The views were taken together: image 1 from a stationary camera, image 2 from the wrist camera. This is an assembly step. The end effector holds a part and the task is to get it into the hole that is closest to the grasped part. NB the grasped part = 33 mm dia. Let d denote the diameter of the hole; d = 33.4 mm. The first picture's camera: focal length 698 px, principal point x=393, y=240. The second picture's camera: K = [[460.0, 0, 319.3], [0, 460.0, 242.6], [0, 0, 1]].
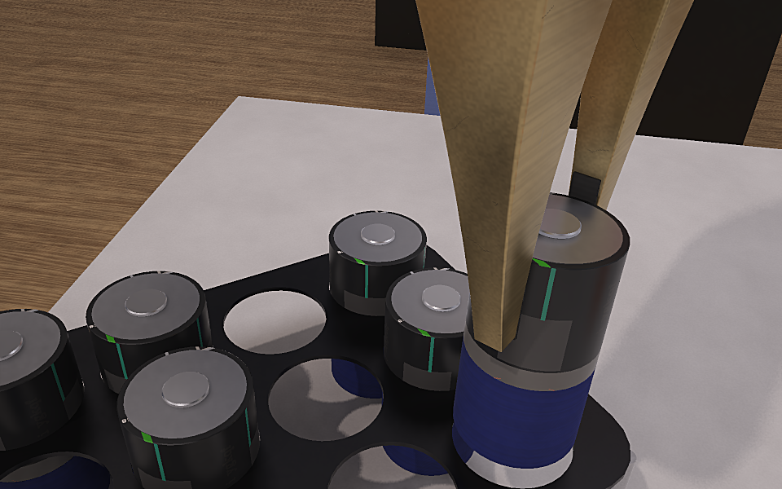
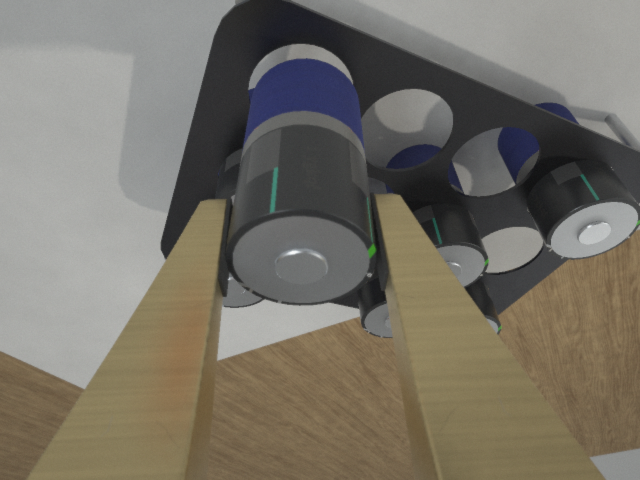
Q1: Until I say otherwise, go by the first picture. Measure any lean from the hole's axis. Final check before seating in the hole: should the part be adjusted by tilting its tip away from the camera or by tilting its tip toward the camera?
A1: It should be adjusted by tilting its tip 2° away from the camera.

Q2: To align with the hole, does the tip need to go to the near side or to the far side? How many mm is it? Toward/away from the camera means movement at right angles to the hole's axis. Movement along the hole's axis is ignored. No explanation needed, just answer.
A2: Far side, 1 mm

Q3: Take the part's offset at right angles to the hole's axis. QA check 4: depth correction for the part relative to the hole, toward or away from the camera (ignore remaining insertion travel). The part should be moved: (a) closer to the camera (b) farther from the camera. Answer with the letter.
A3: b
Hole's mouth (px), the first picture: x=512, y=436
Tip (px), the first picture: x=514, y=419
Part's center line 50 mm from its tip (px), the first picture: x=545, y=266
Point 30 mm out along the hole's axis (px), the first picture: x=528, y=357
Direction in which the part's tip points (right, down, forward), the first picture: [-0.05, 0.84, 0.54]
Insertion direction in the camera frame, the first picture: [-0.04, 0.82, 0.56]
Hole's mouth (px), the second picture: x=301, y=96
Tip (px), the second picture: x=305, y=109
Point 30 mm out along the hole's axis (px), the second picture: x=303, y=154
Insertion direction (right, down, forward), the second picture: [-0.04, -0.74, 0.67]
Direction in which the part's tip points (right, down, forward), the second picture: [-0.01, -0.75, 0.66]
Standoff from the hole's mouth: 8 mm
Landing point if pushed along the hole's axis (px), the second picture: x=304, y=96
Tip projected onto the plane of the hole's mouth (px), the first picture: x=510, y=438

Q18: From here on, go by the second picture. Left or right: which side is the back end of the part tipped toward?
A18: Left
